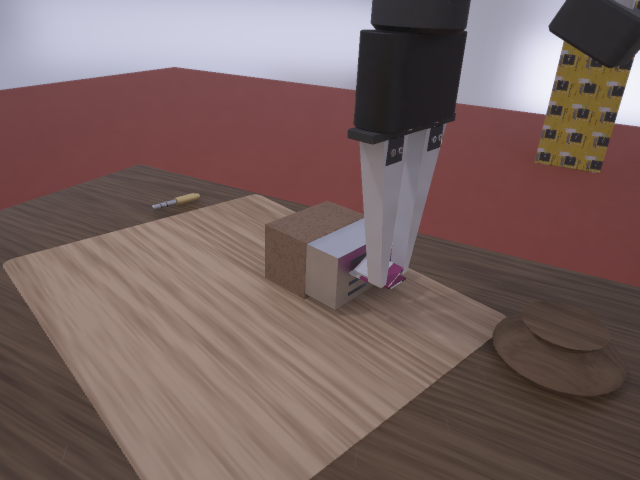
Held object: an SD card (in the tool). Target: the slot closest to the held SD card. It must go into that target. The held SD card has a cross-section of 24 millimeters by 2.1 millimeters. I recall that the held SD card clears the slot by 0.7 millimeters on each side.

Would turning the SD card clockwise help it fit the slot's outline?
Yes.
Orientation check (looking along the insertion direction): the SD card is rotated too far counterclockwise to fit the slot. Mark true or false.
True
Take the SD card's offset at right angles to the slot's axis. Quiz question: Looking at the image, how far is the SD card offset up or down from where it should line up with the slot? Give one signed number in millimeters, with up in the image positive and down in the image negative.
-3 mm
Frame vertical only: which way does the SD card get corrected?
Toward the top
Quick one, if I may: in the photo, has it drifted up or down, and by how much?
Down, 3 mm
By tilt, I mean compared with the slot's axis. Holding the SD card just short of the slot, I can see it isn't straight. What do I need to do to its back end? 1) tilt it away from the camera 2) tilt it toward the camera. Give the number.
2
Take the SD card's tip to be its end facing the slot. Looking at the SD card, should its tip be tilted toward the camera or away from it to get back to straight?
away
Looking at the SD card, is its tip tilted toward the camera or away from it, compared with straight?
toward
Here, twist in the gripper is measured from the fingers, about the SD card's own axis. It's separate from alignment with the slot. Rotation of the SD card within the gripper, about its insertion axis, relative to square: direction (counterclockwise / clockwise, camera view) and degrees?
counterclockwise, 16°
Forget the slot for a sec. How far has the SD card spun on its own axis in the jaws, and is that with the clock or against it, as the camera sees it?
16 degrees against the clock
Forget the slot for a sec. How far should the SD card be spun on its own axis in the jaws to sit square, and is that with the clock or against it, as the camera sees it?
16 degrees with the clock
